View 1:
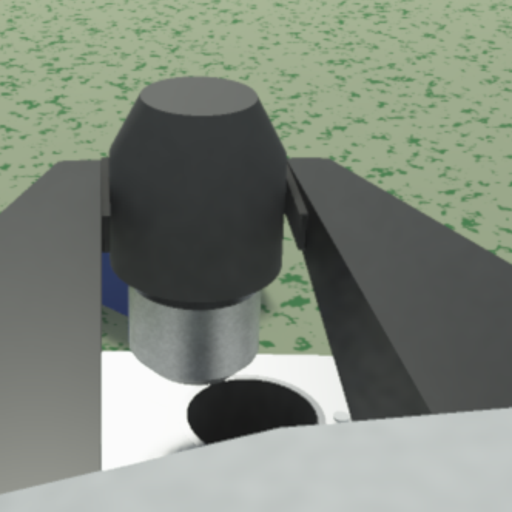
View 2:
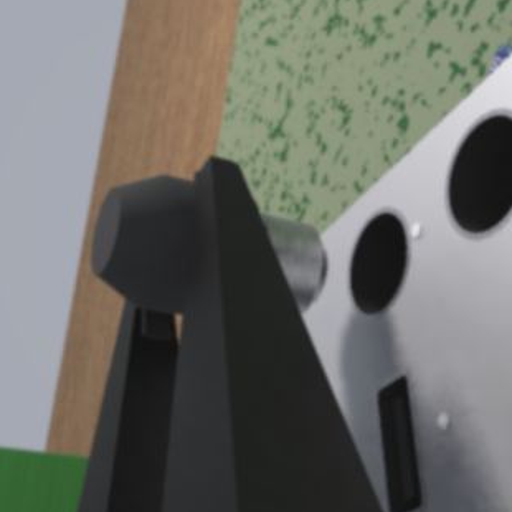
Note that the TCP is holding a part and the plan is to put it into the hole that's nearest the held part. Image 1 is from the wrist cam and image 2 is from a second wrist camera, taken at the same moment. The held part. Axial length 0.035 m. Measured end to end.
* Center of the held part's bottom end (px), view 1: (193, 360)
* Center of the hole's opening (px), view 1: (251, 416)
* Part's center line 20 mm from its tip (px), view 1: (196, 213)
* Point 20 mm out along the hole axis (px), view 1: (257, 275)
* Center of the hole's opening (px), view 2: (377, 263)
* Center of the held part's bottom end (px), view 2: (310, 274)
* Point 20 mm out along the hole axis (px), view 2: (265, 238)
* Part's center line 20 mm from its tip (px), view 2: (196, 250)
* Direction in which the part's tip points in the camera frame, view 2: [0.90, 0.20, 0.39]
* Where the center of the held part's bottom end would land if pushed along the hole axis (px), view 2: (353, 283)
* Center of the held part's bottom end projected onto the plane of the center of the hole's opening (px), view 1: (192, 415)

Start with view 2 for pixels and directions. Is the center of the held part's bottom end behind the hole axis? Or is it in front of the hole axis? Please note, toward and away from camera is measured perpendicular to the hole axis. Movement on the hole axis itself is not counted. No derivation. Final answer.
Behind
